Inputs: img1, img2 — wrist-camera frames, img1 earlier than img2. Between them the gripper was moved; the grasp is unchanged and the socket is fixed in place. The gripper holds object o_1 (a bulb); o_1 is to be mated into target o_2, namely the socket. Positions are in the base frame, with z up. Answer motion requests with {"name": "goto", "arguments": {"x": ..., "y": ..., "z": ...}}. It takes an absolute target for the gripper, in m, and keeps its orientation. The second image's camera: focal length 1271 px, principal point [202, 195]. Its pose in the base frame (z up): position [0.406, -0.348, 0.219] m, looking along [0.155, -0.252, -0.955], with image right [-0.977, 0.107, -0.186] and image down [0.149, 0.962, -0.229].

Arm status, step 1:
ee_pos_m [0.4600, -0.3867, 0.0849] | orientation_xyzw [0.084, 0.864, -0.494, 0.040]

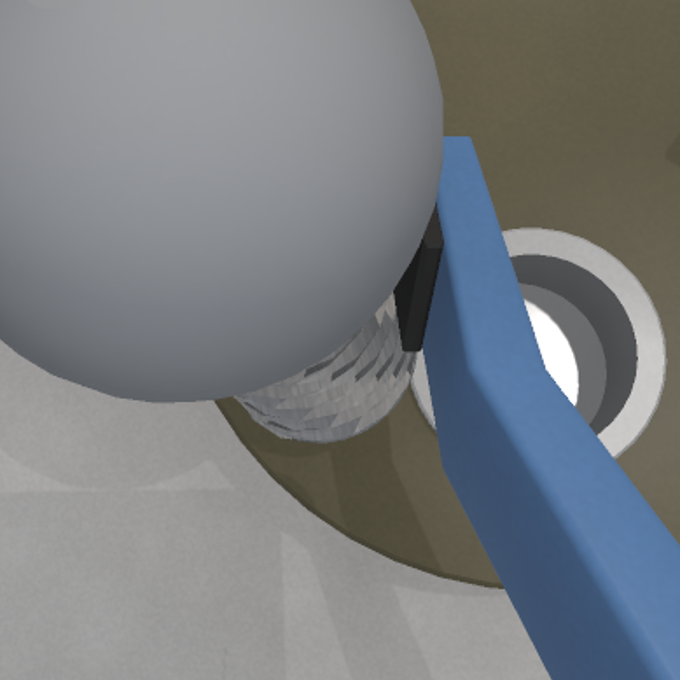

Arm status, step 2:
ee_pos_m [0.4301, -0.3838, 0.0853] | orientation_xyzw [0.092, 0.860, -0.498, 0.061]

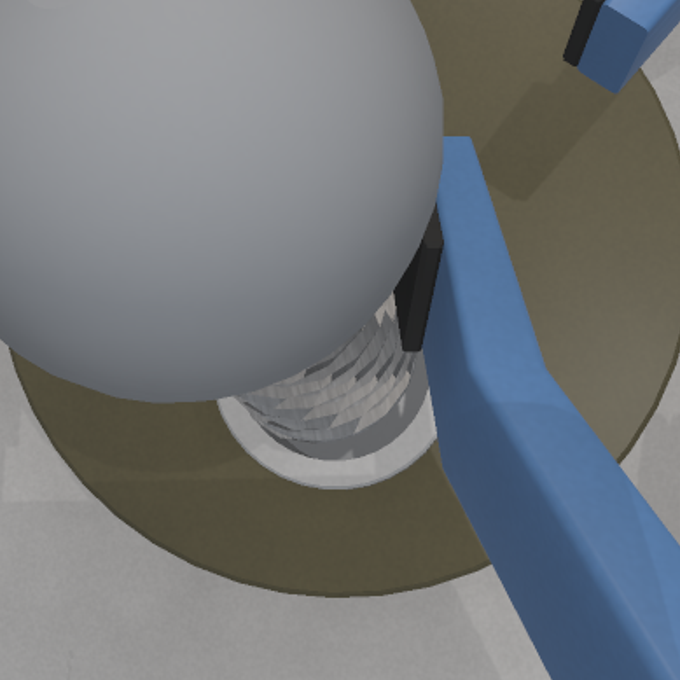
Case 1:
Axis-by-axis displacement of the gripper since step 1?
[-0.0299, 0.0029, 0.0004]
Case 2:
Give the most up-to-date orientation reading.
[0.092, 0.860, -0.498, 0.061]
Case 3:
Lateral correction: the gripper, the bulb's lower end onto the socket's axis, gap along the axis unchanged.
{"name": "goto", "arguments": {"x": 0.4301, "y": -0.3839, "z": 0.0853}}
